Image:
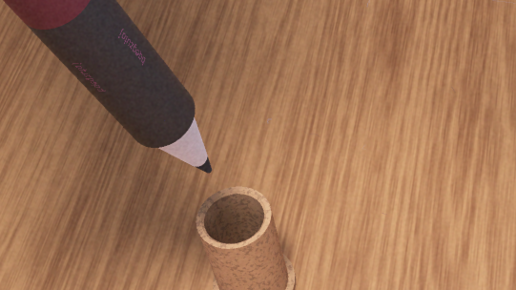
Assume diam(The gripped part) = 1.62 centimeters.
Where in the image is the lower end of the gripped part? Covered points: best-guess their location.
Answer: [208, 170]
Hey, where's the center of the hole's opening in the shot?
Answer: [233, 216]
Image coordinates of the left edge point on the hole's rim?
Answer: [204, 226]
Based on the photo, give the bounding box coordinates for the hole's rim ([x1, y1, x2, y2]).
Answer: [203, 192, 263, 242]
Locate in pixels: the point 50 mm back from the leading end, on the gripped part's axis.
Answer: [121, 69]
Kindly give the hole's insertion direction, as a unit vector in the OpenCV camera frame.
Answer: [0.10, 0.63, 0.77]
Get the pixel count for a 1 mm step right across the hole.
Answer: 3.7
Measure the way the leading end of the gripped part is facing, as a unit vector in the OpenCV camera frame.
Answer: [0.26, 0.45, 0.85]
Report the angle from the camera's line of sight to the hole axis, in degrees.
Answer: 37°
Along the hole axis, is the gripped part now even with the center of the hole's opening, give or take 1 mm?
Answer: No
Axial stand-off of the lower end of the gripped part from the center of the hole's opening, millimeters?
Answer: 27.2 mm
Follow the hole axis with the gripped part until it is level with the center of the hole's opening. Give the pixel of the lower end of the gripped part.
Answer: [228, 231]
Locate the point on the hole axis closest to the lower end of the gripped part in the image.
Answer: [214, 155]
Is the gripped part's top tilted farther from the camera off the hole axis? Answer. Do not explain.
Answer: No
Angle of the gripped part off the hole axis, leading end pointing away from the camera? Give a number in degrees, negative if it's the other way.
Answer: 8
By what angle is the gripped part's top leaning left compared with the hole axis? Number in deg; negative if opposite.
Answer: 12
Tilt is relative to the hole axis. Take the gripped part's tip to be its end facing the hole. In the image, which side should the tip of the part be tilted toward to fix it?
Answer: Left
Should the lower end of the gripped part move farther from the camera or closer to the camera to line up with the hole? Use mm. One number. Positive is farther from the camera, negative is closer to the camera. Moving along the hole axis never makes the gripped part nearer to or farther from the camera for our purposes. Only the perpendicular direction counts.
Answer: 4.2
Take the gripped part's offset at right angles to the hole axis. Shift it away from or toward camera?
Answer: Away
